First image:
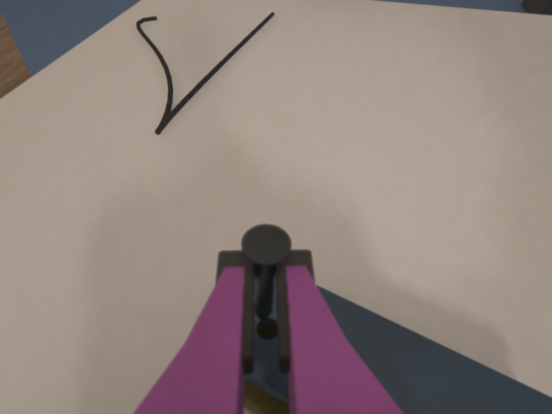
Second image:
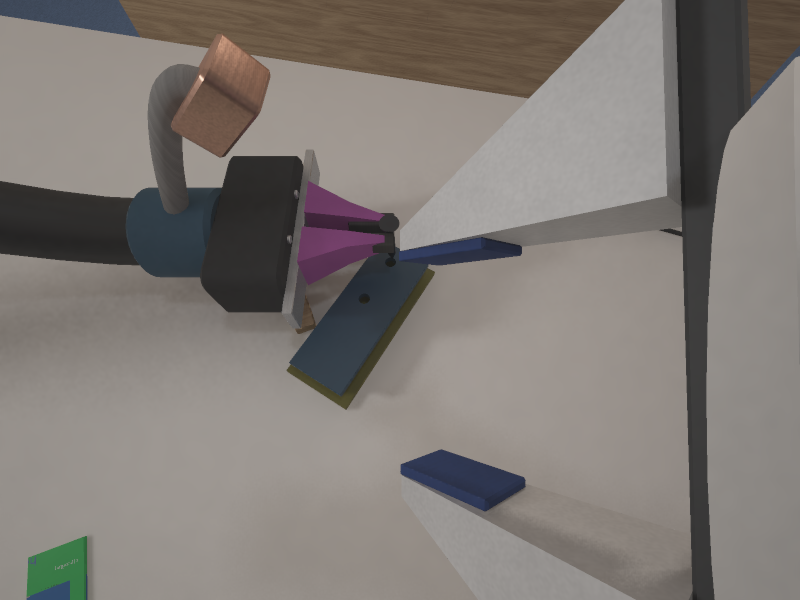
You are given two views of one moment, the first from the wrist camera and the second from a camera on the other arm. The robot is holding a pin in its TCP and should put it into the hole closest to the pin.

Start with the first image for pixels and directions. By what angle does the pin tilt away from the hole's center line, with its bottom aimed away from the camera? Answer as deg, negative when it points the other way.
+1
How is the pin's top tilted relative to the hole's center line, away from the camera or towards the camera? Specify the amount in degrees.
Towards, 1 degree
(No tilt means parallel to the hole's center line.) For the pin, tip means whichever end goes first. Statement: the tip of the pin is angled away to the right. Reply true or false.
false
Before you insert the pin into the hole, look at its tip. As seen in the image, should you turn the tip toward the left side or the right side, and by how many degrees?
The right side, 2 degrees
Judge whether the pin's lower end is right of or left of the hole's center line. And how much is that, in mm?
Left, 2 mm
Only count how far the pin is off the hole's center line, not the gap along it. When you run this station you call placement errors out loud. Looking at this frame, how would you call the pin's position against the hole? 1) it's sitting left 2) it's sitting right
1
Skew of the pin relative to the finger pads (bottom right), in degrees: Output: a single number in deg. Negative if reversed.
-2
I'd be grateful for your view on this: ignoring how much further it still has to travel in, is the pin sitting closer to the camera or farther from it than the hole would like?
farther
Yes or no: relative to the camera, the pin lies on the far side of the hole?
Yes
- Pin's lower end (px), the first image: x=262, y=321
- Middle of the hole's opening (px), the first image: x=267, y=328
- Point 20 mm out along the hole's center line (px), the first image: x=267, y=298
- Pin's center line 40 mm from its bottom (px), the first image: x=266, y=252
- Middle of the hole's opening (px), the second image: x=390, y=262
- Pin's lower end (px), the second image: x=392, y=258
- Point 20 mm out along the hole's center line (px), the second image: x=389, y=247
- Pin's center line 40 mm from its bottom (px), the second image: x=389, y=226
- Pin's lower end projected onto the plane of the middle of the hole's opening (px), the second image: x=392, y=260
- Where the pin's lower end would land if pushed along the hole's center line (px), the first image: x=262, y=324
